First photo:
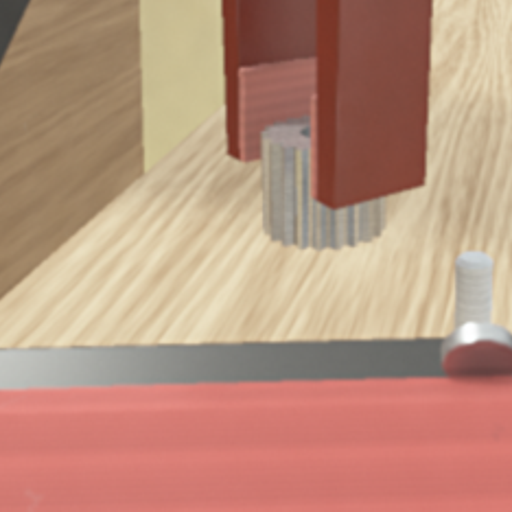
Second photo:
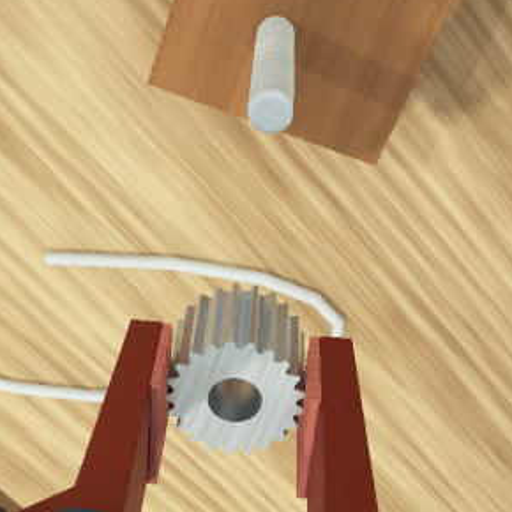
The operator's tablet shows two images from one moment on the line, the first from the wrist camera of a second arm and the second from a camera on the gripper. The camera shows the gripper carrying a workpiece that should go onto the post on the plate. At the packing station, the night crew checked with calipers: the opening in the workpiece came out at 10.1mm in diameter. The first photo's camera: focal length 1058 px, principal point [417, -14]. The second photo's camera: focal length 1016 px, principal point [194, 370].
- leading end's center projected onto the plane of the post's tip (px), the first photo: [324, 301]
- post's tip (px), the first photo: [474, 256]
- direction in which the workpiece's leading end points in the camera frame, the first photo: [-0.01, 0.99, 0.16]
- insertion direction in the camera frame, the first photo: [-0.01, 0.99, 0.16]
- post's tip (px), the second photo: [270, 114]
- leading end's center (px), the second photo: [240, 339]
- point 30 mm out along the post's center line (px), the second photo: [265, 177]
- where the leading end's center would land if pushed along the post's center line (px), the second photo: [243, 297]
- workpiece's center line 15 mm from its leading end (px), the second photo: [236, 382]
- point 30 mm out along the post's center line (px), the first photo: [477, 134]
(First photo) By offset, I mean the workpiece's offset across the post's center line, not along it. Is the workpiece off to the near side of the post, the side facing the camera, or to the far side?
near
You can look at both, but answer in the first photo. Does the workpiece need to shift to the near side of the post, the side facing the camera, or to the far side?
far
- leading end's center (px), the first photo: [324, 226]
